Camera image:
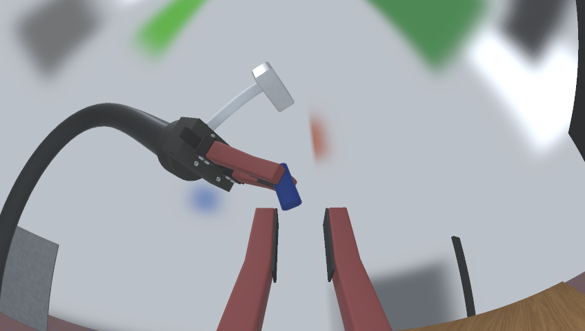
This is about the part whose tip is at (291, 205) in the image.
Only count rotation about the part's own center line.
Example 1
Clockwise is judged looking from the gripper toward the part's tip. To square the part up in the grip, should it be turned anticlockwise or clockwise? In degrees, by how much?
14° clockwise

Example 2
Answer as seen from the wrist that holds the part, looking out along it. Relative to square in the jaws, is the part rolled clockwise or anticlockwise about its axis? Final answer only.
Anticlockwise
